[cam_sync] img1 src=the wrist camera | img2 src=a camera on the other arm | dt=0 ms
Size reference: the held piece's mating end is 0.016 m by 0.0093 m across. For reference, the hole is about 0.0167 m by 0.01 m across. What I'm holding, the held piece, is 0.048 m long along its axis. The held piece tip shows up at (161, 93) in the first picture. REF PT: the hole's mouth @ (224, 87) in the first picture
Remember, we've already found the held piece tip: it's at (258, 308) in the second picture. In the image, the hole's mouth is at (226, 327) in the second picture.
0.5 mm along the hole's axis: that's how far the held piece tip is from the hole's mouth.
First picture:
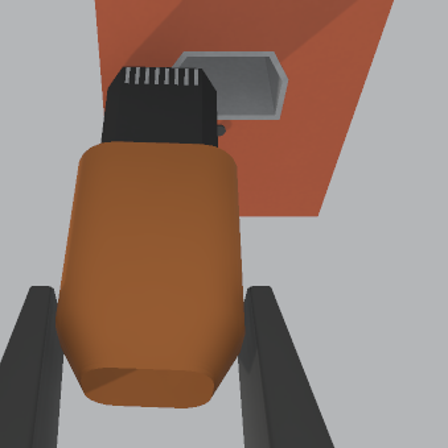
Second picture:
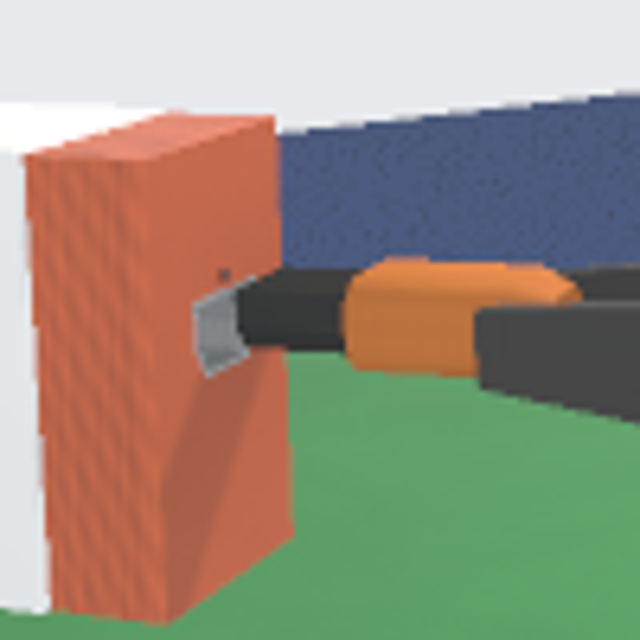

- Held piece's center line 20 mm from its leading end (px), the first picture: (157, 193)
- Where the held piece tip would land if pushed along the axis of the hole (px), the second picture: (255, 308)
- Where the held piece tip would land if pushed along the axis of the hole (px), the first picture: (161, 91)
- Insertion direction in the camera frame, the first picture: [0.00, -0.84, 0.54]
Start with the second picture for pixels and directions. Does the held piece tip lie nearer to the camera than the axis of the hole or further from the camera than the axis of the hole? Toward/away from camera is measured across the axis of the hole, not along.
Further
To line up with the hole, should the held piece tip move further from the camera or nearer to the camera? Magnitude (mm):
9 mm nearer
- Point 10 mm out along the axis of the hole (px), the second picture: (287, 332)
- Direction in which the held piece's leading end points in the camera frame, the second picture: [-0.94, -0.02, 0.33]
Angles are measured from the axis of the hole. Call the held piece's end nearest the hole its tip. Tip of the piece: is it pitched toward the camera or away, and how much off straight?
Toward, 2°
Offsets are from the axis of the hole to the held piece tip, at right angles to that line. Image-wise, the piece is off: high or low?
High
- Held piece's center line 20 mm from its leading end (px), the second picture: (383, 314)
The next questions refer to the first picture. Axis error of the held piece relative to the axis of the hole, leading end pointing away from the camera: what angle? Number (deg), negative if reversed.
0
